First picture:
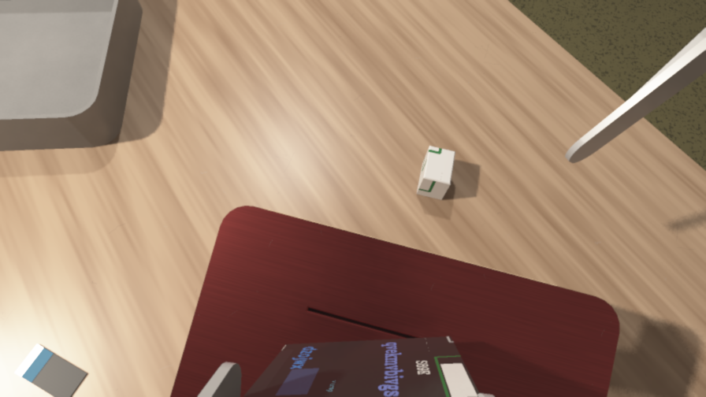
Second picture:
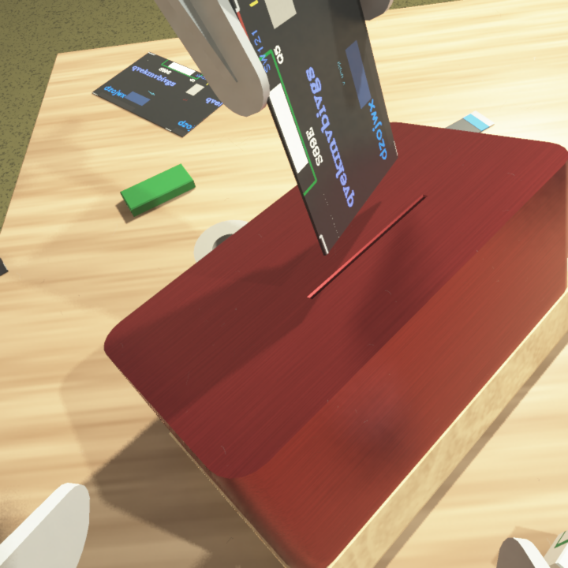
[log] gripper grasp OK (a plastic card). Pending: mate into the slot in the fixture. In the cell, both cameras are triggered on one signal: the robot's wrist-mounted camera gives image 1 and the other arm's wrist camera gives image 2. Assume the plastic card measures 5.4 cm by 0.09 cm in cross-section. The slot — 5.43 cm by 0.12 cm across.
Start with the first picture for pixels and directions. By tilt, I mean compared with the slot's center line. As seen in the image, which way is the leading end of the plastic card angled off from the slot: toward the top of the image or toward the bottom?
top
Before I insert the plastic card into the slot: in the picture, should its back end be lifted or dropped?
Lifted
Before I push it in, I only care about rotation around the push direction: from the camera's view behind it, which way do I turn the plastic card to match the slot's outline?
Clockwise
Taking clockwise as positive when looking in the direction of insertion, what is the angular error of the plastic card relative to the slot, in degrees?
-19°
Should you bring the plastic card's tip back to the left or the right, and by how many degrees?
The left, 3°
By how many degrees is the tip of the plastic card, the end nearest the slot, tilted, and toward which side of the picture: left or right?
3° to the right
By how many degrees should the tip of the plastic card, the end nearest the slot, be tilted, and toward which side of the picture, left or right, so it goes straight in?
3° to the left
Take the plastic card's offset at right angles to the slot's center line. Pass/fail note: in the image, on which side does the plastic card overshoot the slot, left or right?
Left
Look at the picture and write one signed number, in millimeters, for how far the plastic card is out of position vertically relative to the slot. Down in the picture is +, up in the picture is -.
+1.4 mm
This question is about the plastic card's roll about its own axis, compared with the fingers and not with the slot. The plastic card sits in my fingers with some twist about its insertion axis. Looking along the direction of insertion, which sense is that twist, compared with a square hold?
Counterclockwise
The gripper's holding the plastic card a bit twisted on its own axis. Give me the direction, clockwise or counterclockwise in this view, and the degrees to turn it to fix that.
Clockwise, 10°
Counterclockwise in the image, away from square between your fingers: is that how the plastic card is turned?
Yes
